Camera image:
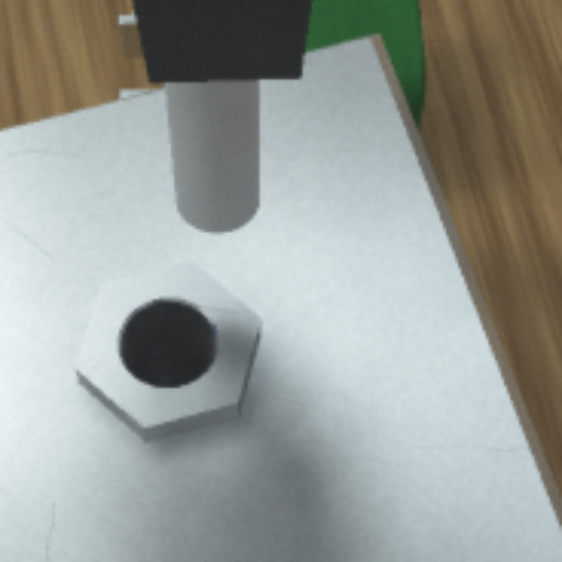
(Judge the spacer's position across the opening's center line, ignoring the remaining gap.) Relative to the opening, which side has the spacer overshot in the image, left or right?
Right
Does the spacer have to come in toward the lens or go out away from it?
in
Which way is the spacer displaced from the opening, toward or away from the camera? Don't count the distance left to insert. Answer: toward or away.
away
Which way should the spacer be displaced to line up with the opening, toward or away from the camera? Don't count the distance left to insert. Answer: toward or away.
toward
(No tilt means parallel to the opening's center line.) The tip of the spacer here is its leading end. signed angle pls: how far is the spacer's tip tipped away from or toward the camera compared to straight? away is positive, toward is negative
-3°
